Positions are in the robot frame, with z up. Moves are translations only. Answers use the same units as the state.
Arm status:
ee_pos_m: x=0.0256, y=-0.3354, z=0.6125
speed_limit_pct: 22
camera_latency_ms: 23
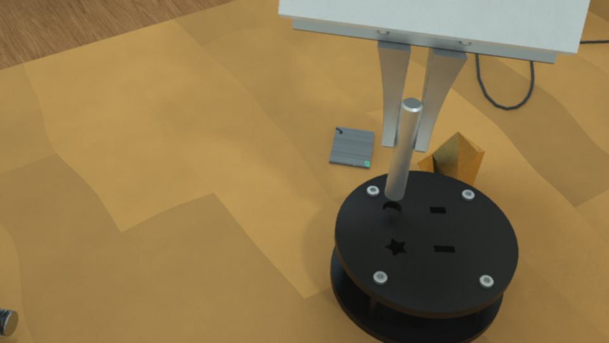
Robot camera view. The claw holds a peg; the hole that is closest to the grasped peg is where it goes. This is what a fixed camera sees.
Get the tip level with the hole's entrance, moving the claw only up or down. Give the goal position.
x=0.0256, y=-0.3354, z=0.6027
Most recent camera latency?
23 ms
